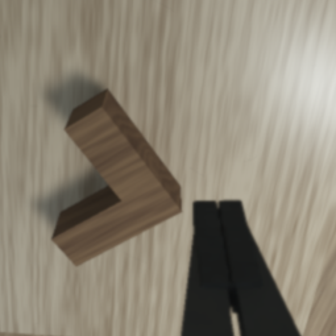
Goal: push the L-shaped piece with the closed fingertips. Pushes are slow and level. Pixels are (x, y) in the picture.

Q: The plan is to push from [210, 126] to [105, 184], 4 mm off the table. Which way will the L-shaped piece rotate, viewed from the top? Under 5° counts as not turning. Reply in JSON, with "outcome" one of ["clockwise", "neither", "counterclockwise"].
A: {"outcome": "neither"}
